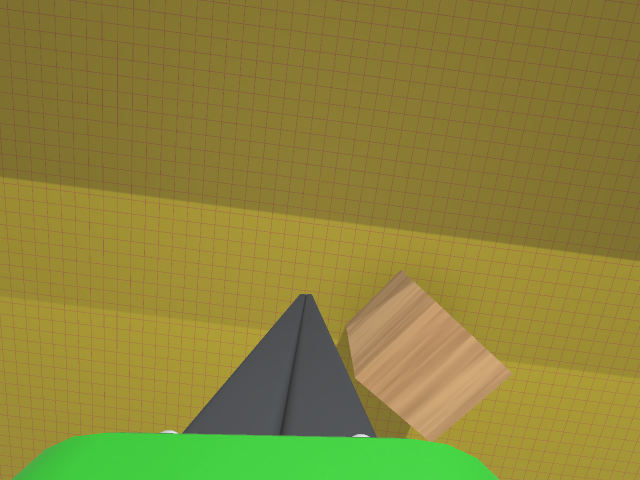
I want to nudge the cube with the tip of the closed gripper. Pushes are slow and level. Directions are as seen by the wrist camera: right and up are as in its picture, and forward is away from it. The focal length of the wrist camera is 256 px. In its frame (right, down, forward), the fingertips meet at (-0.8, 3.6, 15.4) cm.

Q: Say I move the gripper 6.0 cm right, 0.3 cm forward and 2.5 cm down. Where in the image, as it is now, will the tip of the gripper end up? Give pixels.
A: (403, 338)

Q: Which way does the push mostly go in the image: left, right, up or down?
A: right

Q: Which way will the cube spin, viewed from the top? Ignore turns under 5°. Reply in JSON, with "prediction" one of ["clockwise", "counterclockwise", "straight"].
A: {"prediction": "straight"}

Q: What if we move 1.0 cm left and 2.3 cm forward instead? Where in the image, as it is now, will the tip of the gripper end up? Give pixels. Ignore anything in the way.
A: (294, 292)

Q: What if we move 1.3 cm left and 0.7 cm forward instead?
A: (285, 297)

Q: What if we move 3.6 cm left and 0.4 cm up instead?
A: (246, 293)
